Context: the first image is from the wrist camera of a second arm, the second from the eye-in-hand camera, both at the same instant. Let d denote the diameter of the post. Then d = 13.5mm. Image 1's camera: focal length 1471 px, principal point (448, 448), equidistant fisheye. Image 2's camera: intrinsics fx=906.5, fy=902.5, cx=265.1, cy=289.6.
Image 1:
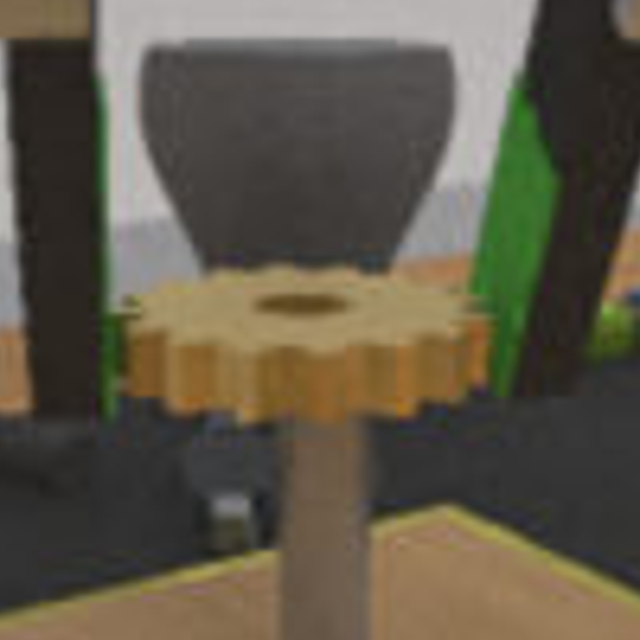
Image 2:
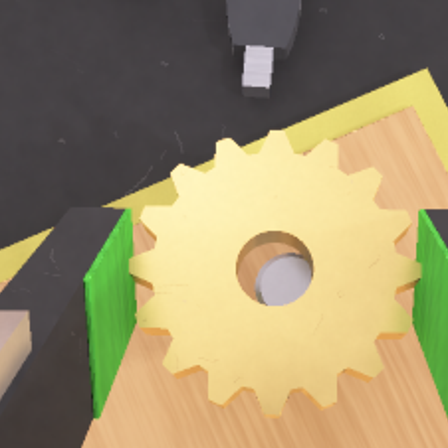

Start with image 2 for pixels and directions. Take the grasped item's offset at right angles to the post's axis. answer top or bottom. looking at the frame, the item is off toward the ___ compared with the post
top
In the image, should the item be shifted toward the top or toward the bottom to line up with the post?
Toward the bottom
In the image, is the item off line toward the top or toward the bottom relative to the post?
Toward the top
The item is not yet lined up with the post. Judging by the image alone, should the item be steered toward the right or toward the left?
Toward the right
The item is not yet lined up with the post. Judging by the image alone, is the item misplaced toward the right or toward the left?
Toward the left
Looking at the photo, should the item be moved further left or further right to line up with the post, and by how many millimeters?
Further right, 3.1 mm
